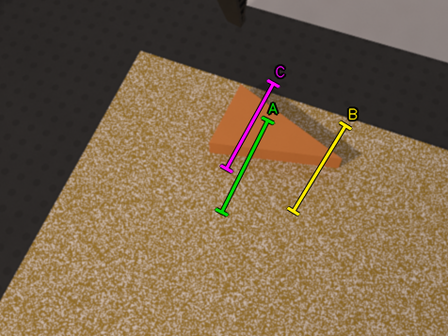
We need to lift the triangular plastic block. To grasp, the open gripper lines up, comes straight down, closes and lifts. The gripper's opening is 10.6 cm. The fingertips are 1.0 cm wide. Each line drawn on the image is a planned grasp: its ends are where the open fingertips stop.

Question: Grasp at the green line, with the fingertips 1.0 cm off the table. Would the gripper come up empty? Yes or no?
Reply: Yes
